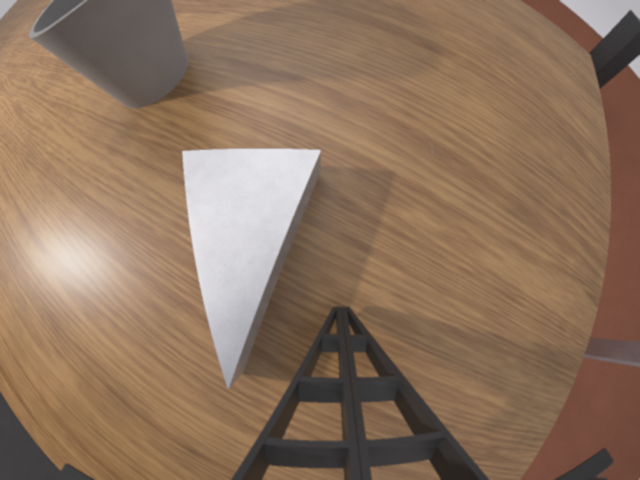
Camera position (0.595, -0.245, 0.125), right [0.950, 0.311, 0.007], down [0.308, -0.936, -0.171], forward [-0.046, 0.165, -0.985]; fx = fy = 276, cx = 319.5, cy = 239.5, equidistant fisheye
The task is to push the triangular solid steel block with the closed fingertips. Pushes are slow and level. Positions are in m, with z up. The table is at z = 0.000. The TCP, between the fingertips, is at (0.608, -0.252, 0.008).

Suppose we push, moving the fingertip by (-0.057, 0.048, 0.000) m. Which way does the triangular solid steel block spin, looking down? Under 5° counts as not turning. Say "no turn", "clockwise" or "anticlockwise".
anticlockwise

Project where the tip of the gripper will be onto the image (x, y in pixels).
(255, 171)

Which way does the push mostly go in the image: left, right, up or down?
up

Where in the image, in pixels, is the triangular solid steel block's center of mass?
(243, 230)
